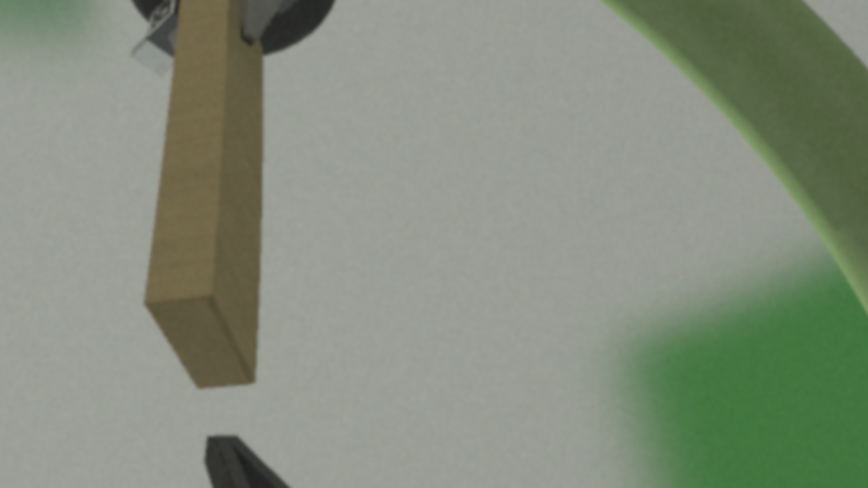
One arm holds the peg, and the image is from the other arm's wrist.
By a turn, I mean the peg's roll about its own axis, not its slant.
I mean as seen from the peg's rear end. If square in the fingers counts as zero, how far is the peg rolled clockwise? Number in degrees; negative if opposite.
-32

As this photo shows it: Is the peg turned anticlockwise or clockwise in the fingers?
Clockwise

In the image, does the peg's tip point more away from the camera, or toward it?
Toward
